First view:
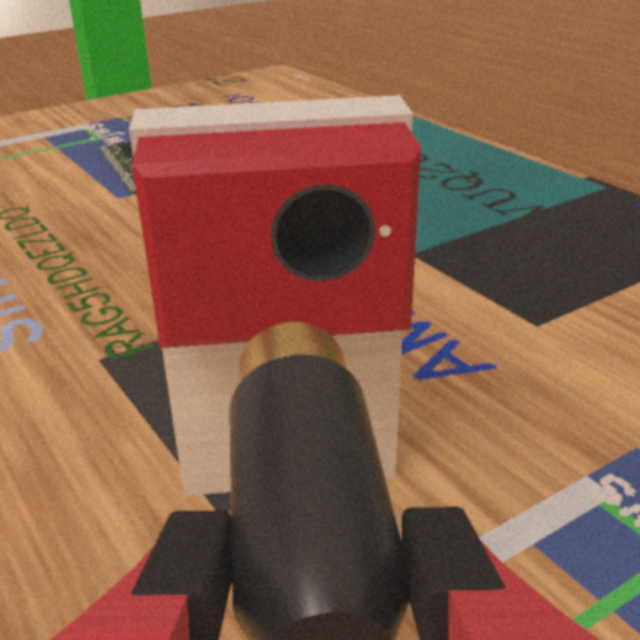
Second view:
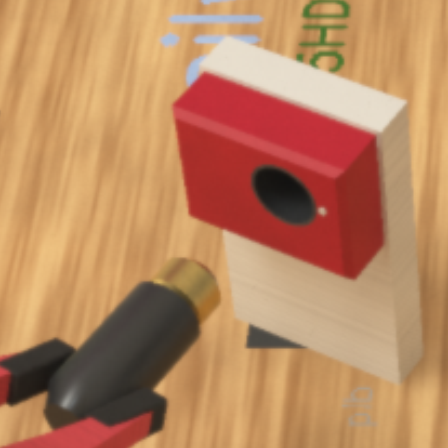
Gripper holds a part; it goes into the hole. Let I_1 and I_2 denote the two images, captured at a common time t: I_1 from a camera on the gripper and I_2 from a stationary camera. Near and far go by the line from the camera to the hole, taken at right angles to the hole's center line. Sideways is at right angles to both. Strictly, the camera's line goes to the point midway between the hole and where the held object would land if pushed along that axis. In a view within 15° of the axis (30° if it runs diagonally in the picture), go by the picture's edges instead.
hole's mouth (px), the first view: (323, 234)
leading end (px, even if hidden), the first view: (290, 358)
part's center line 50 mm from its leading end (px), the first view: (324, 610)
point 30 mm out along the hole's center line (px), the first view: (345, 316)
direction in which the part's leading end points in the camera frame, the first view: [-0.09, -0.54, 0.83]
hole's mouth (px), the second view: (283, 195)
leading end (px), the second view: (198, 277)
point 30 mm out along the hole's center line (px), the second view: (217, 270)
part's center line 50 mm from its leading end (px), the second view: (79, 409)
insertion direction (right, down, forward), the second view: [0.49, -0.65, 0.58]
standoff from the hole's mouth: 27.2 mm
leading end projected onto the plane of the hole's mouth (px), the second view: (258, 209)
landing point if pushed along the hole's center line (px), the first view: (279, 280)

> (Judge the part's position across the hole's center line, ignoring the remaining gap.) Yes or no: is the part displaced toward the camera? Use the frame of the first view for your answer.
No

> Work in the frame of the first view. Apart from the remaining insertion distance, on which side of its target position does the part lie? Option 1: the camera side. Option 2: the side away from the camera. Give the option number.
2

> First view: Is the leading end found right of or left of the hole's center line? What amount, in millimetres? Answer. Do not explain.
left, 9.8 mm
